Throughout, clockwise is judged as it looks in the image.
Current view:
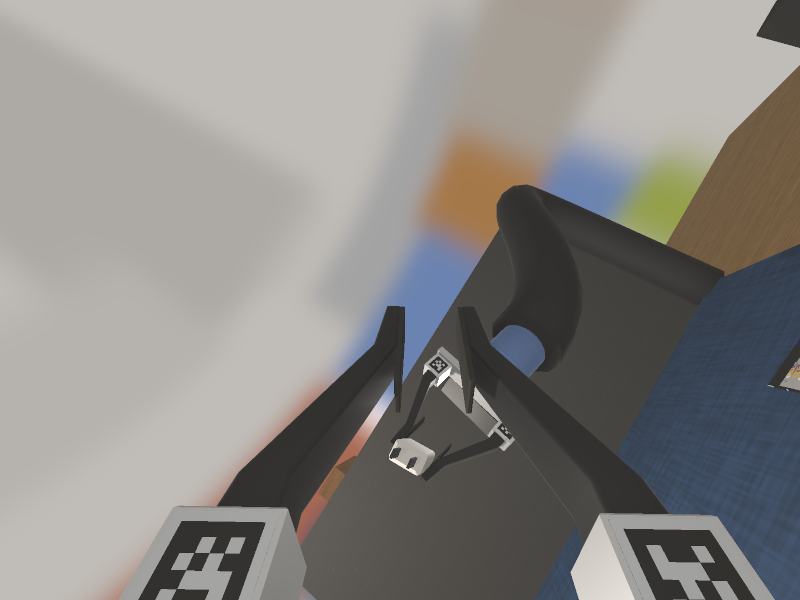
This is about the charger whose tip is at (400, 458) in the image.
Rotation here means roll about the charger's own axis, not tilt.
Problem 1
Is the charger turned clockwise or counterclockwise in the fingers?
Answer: counterclockwise
